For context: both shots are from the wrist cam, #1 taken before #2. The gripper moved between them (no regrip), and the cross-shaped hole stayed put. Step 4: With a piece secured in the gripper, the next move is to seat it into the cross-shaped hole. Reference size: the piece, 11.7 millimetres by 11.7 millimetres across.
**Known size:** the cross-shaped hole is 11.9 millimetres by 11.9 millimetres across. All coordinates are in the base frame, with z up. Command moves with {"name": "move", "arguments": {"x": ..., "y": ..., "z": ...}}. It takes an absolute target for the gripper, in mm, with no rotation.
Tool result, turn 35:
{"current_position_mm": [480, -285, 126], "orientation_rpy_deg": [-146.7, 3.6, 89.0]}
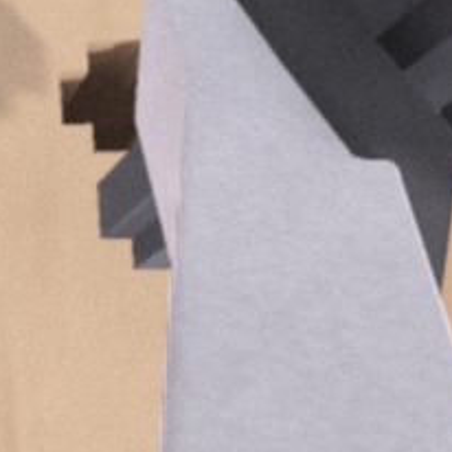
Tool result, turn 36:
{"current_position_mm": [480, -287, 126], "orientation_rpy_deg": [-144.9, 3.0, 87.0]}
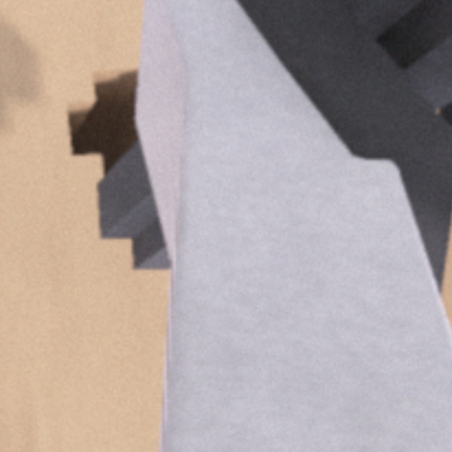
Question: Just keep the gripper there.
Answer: {"name": "move", "arguments": {"x": 480, "y": -287, "z": 126}}
